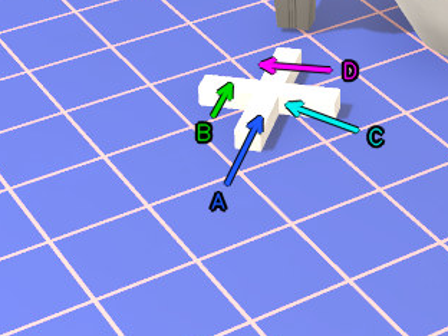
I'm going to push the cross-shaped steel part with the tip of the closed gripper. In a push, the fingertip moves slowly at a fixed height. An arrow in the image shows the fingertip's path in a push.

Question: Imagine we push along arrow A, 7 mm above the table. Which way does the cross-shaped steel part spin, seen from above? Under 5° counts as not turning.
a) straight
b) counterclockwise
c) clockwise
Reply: a
